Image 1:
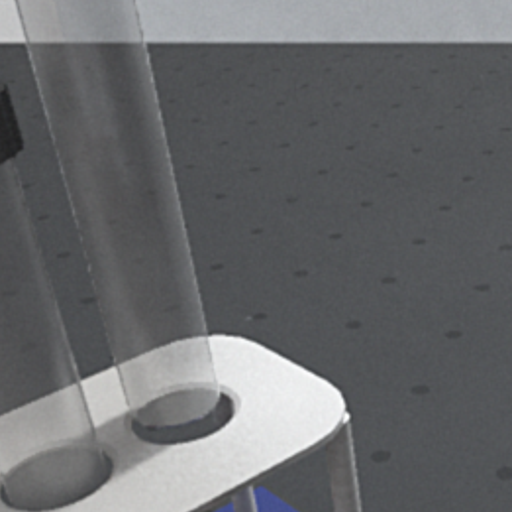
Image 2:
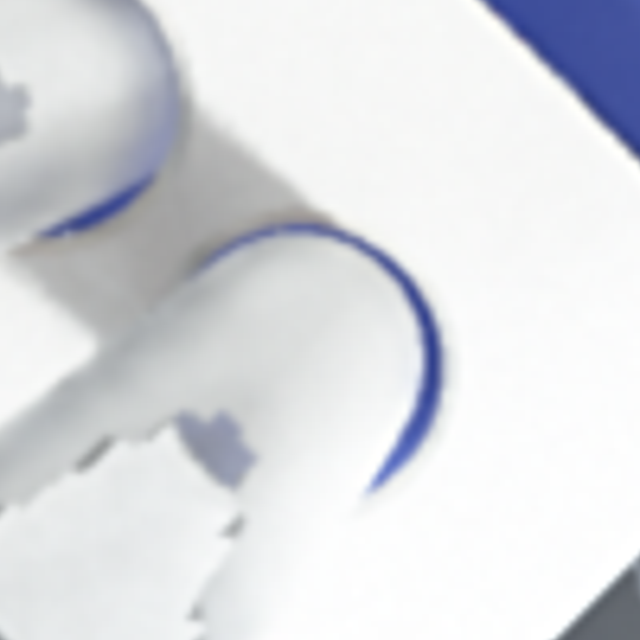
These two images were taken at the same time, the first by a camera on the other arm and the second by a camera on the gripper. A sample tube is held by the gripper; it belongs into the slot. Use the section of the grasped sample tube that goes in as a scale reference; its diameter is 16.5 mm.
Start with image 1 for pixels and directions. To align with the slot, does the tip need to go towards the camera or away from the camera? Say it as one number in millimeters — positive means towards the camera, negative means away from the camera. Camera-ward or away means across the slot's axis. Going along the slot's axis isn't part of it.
+0.4
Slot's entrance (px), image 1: [182, 411]
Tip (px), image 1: [175, 405]
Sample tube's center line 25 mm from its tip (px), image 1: [144, 278]
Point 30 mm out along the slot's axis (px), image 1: [145, 258]
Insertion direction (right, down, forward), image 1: [0.07, 0.82, 0.57]
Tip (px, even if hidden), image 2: [298, 356]
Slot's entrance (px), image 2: [300, 370]
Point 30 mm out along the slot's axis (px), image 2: [217, 463]
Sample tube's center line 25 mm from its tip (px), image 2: [230, 430]
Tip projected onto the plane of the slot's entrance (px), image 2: [301, 353]
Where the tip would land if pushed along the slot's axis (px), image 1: [177, 412]
